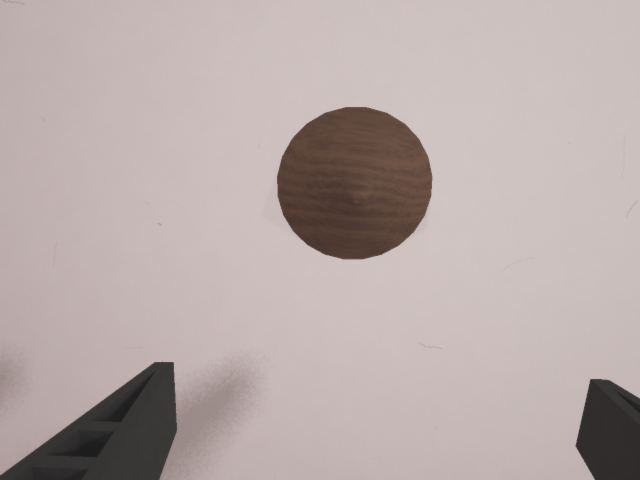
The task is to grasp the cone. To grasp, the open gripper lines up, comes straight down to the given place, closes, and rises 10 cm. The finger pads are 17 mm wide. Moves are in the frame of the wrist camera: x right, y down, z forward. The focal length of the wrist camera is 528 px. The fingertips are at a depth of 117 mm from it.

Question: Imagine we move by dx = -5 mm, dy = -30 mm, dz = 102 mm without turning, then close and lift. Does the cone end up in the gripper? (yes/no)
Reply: no

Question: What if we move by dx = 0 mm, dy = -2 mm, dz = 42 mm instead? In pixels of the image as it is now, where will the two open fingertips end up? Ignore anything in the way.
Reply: (213, 347) and (513, 359)

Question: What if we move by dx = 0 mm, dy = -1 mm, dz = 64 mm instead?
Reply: (226, 338) and (489, 348)
